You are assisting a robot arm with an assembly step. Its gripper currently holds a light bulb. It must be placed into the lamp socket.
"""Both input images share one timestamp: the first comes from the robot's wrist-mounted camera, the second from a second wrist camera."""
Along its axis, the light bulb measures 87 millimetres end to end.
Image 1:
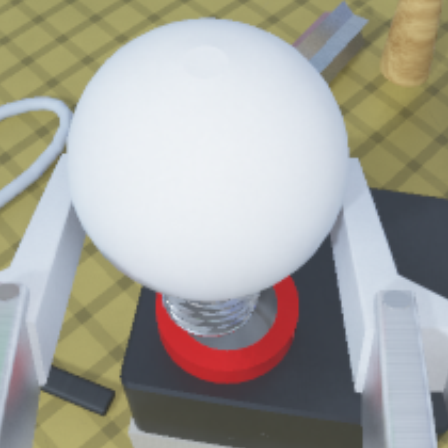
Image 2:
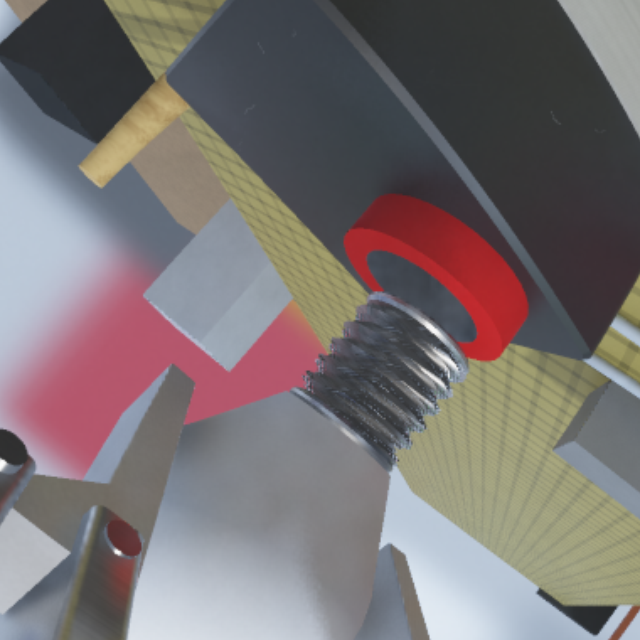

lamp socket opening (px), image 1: (227,304)
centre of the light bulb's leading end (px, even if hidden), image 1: (210,295)
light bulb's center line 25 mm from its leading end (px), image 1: (209,247)
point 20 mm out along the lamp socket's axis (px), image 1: (228,268)
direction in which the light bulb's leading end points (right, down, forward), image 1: [0.03, 0.55, 0.84]
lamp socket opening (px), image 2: (420,297)
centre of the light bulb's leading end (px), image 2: (420,331)
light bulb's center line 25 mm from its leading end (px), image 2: (340,430)
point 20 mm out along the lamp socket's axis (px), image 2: (358,376)
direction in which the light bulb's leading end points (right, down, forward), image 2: [0.65, -0.75, 0.14]
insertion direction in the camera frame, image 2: [0.65, -0.75, 0.14]
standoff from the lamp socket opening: 5 mm
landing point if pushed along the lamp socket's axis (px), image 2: (434,313)
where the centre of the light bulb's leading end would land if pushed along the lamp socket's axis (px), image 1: (210,303)
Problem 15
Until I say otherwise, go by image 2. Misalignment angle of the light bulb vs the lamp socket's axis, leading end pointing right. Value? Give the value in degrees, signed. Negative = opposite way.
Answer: 0
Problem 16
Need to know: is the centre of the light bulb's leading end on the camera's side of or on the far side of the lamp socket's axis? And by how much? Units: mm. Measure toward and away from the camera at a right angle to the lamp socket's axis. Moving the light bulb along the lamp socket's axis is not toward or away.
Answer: 2 mm to the far side
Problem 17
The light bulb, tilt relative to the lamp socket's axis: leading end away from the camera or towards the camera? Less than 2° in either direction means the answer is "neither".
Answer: neither
